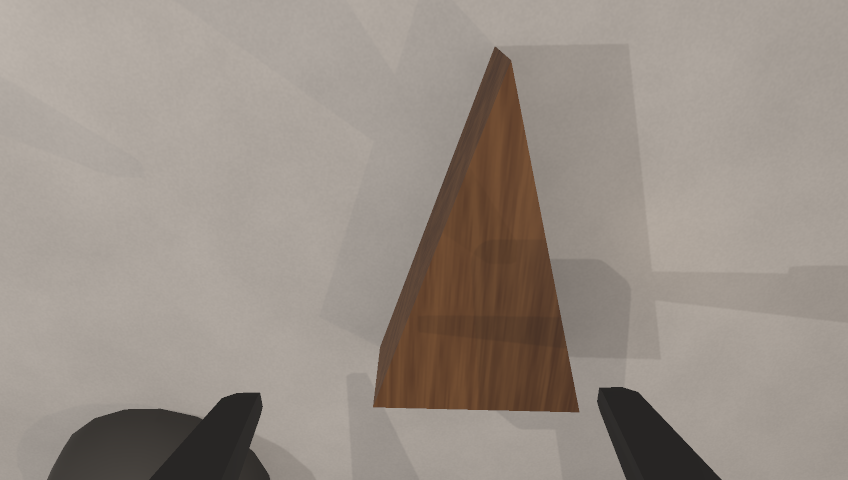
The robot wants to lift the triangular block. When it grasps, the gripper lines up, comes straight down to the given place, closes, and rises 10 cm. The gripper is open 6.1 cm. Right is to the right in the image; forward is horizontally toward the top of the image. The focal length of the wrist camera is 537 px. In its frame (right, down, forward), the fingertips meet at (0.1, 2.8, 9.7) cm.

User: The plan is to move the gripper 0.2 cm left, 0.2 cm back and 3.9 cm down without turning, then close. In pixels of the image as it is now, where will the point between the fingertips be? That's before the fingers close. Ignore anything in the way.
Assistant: (419, 293)

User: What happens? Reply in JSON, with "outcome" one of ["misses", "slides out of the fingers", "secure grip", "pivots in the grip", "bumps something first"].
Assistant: {"outcome": "bumps something first"}

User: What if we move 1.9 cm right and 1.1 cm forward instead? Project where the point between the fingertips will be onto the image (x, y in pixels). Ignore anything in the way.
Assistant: (542, 349)

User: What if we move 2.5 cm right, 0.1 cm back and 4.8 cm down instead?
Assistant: (520, 275)

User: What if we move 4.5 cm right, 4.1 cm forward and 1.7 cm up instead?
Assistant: (809, 226)
